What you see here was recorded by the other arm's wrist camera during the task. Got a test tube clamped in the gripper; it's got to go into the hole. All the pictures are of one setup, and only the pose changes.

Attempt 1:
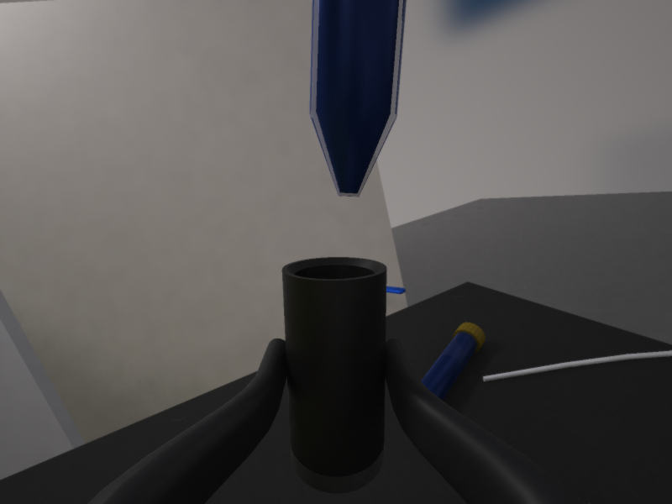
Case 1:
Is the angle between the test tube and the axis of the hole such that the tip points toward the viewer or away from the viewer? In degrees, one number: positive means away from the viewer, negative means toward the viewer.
2
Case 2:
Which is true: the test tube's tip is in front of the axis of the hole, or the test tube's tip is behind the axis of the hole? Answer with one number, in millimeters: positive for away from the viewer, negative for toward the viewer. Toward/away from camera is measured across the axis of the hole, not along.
-3
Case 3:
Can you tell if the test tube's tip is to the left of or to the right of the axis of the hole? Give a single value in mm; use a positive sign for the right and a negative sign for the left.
4
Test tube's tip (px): [348, 196]
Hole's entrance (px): [334, 266]
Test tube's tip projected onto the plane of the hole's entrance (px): [349, 269]

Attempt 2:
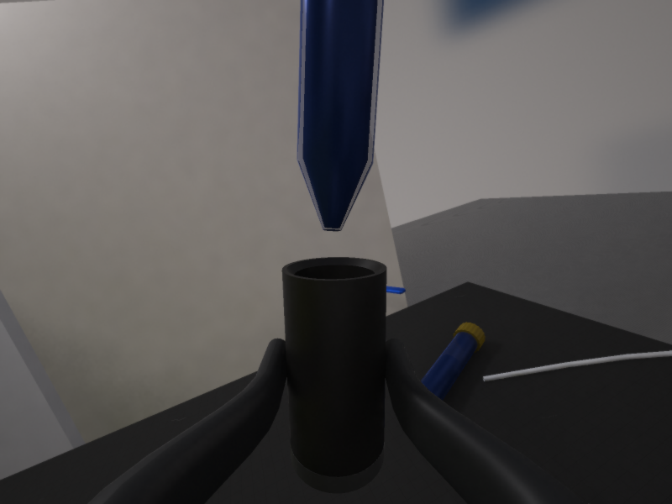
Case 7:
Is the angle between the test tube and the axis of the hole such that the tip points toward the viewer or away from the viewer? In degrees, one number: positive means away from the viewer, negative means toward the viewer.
0
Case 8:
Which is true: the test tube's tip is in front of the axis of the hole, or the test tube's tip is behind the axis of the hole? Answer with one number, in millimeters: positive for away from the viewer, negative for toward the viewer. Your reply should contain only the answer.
5
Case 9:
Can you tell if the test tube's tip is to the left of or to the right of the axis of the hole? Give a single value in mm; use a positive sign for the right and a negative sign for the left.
0
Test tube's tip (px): [332, 230]
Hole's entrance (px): [334, 266]
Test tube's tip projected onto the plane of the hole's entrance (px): [332, 262]

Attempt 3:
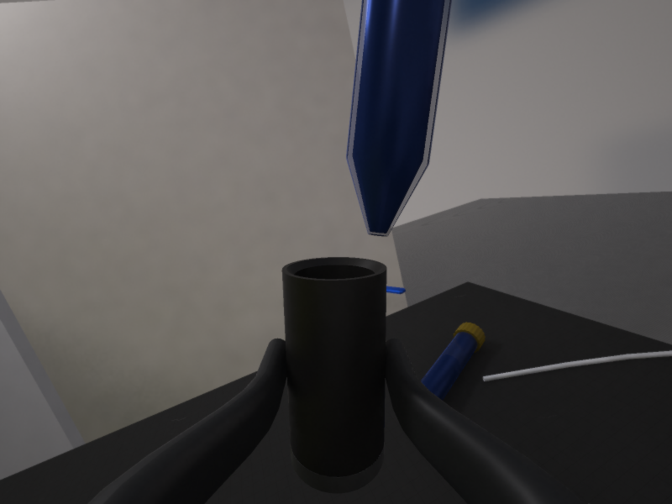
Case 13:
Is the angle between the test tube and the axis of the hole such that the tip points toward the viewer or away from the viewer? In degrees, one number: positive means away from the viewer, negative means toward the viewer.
-2
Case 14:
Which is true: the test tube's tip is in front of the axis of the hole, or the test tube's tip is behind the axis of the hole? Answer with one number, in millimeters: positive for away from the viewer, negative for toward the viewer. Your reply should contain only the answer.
-1
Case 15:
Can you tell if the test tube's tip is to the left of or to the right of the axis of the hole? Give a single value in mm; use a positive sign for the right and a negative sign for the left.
12
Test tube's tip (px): [377, 235]
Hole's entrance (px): [334, 266]
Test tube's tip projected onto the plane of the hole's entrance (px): [377, 267]

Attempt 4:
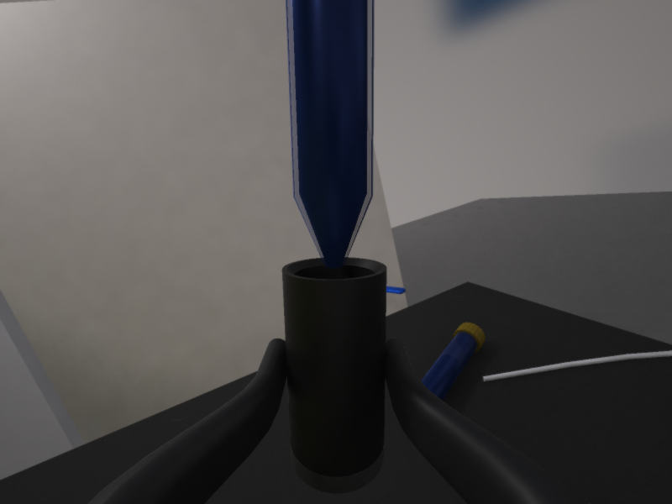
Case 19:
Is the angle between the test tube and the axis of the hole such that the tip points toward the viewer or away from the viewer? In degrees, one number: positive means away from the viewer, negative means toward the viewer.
0
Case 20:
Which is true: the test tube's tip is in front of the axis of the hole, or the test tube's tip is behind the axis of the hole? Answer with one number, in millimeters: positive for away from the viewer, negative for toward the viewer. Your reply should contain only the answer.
0
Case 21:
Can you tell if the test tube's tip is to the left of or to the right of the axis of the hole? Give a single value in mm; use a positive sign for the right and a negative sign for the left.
0
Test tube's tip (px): [334, 266]
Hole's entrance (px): [334, 266]
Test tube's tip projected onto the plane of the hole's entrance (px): [334, 266]

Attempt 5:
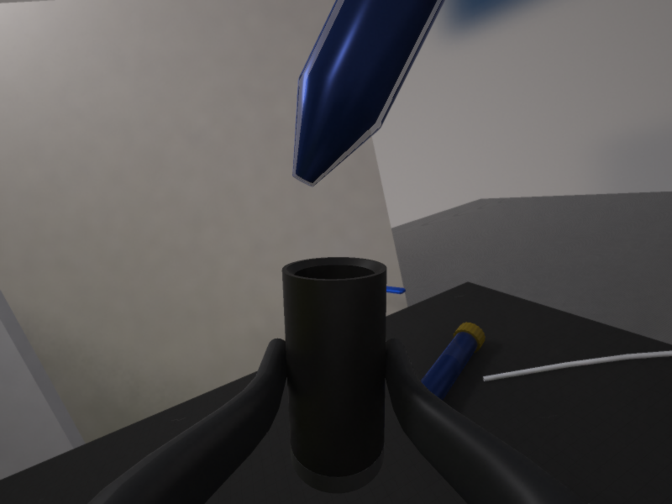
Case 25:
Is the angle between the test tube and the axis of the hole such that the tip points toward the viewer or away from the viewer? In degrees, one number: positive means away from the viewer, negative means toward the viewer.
-4
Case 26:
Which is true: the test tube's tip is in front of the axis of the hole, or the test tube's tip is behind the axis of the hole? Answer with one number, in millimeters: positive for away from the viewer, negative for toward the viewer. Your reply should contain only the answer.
-9
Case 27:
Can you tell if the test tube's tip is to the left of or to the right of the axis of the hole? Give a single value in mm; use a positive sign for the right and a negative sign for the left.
-8
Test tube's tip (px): [302, 181]
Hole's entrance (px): [334, 266]
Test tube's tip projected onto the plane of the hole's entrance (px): [305, 275]

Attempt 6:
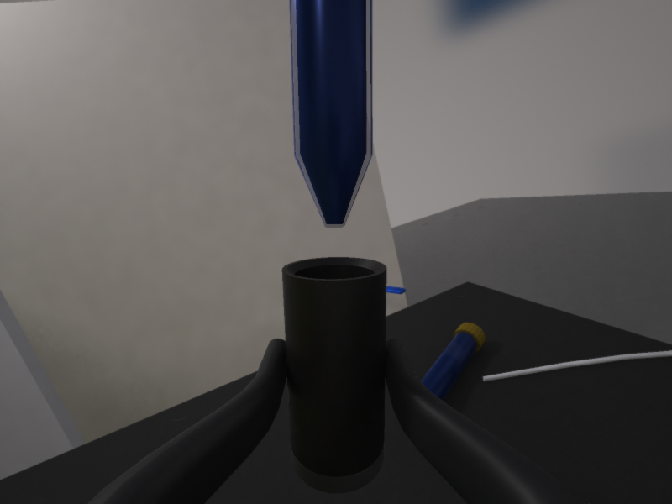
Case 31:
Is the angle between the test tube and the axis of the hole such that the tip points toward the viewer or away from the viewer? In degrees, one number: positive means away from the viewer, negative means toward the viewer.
-3
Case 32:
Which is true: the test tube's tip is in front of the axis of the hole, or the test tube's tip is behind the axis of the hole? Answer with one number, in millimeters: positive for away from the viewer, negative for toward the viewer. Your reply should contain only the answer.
2
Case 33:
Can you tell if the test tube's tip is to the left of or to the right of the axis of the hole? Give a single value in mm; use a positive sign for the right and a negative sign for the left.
0
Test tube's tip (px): [334, 226]
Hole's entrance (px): [334, 266]
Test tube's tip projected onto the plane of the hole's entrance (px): [335, 265]
